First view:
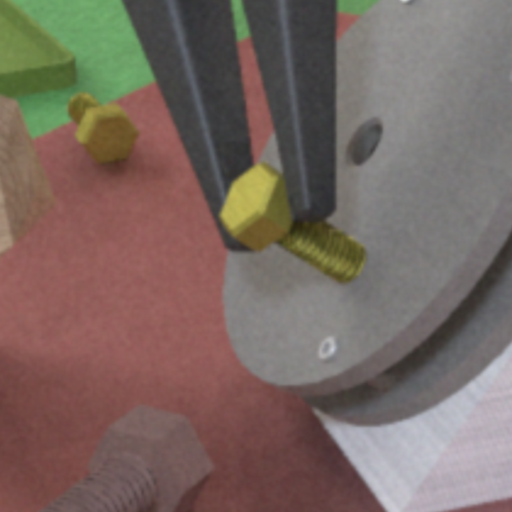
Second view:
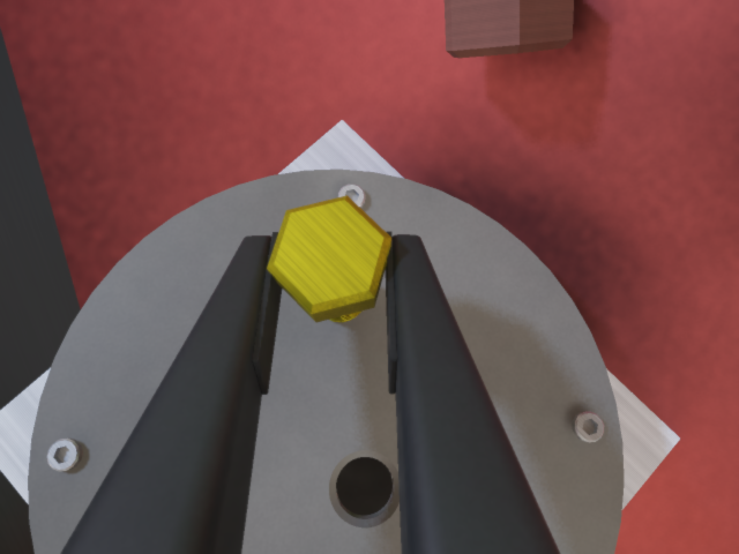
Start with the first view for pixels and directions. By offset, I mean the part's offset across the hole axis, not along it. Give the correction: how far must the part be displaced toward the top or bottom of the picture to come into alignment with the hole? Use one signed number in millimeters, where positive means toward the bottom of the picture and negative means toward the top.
-29.0 mm
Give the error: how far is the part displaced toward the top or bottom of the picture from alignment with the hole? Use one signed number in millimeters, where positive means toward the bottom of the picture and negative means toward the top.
+29.0 mm
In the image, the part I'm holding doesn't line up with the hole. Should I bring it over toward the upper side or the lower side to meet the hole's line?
upper
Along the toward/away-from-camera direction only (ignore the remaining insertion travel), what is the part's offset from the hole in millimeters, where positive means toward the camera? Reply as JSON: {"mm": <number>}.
{"mm": 30.2}
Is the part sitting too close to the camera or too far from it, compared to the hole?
Too close
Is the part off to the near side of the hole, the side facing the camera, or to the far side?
near
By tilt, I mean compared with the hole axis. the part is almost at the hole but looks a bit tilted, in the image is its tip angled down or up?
its tip is angled down.
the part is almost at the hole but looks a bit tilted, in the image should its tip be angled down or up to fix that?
its tip should be angled up.
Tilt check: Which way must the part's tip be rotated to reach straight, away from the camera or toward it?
The tip must be rotated 2° toward the camera.
